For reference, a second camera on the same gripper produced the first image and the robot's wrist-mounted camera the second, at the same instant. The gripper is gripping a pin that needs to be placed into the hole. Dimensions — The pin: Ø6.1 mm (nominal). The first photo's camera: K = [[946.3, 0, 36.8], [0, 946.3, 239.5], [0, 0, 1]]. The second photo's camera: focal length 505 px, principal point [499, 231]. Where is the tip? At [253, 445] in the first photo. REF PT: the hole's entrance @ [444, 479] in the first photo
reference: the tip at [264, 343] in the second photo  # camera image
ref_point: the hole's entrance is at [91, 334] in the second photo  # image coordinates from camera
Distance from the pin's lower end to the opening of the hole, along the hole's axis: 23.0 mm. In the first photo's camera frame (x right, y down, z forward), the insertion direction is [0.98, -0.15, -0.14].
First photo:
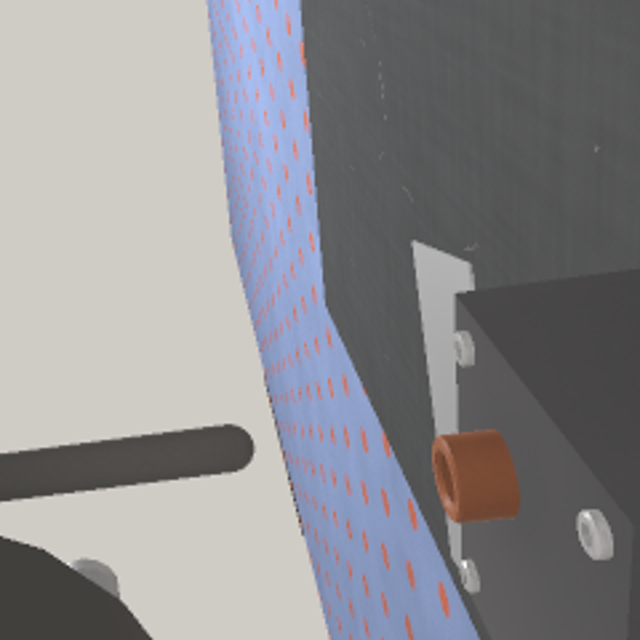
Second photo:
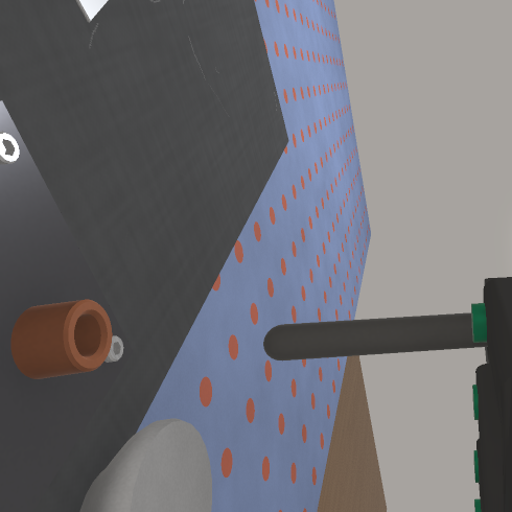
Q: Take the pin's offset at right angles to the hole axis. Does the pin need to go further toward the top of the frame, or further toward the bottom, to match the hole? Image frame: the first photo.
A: Further toward the bottom
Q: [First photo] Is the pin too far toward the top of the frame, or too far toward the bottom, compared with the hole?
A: Too far toward the top
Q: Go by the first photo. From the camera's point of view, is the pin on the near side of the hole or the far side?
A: The near side.
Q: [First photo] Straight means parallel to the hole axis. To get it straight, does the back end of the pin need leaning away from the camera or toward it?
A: Away from the camera
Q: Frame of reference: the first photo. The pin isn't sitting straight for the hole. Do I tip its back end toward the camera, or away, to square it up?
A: Away
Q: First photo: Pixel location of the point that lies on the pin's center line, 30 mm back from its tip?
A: [22, 474]
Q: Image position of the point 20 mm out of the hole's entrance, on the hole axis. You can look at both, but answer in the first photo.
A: [284, 496]
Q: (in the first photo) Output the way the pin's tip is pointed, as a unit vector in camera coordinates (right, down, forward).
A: [0.99, -0.14, -0.04]
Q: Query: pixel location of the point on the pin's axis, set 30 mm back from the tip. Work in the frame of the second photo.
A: [443, 331]
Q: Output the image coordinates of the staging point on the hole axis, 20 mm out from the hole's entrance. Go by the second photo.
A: [230, 315]
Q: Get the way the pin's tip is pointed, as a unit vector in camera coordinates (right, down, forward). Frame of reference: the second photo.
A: [-0.99, 0.05, -0.10]
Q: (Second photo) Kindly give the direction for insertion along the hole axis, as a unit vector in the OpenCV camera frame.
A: [-0.98, 0.12, -0.15]
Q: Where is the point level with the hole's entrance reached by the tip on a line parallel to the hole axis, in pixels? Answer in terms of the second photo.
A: [115, 365]
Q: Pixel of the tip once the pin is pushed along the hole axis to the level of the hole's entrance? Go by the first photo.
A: [439, 423]
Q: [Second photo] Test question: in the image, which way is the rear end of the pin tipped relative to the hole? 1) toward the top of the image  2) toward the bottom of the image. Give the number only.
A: 2
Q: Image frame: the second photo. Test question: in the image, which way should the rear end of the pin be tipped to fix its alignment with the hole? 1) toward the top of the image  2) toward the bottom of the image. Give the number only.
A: 1
